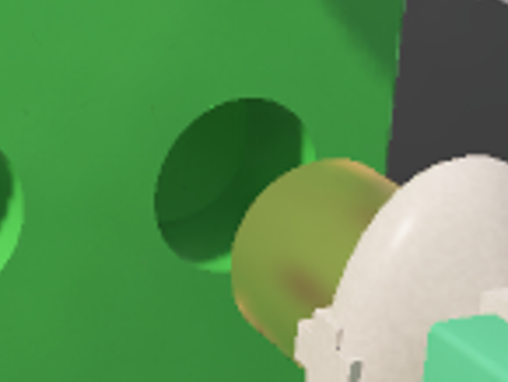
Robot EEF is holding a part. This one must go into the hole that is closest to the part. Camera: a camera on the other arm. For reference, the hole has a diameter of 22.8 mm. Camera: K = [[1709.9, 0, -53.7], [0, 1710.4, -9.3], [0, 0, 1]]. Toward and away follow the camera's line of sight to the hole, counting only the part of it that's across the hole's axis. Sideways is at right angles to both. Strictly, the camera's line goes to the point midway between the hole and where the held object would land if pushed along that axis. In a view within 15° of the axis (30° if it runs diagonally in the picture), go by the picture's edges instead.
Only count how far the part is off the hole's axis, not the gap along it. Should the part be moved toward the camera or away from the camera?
away from the camera
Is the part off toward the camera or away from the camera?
toward the camera
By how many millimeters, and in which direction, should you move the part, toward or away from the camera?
2 mm away from the camera
